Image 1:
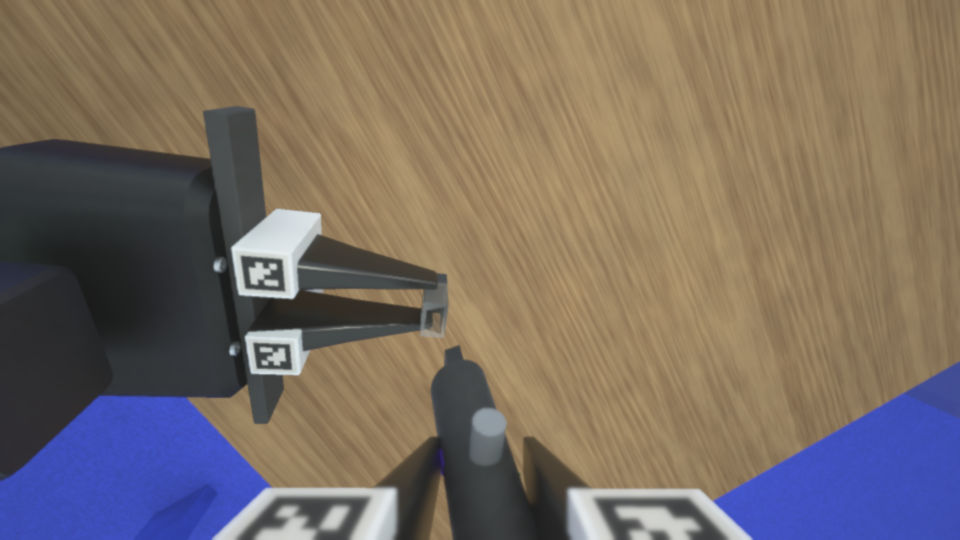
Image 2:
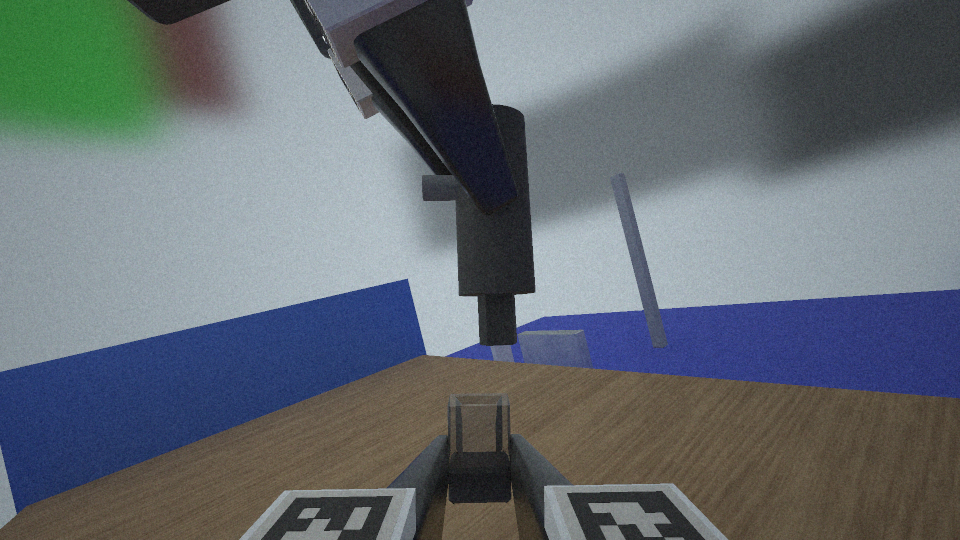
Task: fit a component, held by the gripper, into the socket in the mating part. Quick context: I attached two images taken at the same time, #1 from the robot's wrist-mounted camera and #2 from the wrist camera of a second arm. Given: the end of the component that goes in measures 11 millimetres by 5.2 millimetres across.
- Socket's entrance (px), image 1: [434, 320]
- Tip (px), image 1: [451, 357]
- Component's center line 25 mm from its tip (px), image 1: [464, 412]
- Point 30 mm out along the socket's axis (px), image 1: [433, 378]
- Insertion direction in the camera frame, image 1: [-0.11, -0.46, 0.88]
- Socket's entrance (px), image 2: [478, 399]
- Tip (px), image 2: [499, 344]
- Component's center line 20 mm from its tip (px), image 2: [496, 274]
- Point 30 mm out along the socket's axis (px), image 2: [477, 285]
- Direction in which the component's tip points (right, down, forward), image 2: [0.04, 0.99, -0.13]
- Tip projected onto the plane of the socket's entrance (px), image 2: [500, 390]
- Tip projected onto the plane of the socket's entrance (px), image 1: [450, 334]
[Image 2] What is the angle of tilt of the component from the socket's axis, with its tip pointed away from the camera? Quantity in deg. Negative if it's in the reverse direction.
-7
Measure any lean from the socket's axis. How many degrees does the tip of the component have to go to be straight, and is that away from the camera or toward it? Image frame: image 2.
7°, away from the camera
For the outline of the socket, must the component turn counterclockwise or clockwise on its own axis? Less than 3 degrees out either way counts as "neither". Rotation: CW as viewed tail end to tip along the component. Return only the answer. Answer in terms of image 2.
Clockwise
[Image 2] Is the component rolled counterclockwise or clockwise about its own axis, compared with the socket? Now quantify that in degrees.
5 degrees counterclockwise
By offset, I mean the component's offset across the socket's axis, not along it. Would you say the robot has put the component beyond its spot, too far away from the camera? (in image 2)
Yes
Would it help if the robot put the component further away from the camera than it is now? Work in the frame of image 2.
No
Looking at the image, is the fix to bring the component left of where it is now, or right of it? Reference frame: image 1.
The fix is to bring it left.
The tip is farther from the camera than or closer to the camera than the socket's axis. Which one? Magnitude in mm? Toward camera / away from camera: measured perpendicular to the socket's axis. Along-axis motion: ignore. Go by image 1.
7.0 mm farther
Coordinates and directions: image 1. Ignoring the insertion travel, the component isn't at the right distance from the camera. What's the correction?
Bring it closer to the camera.
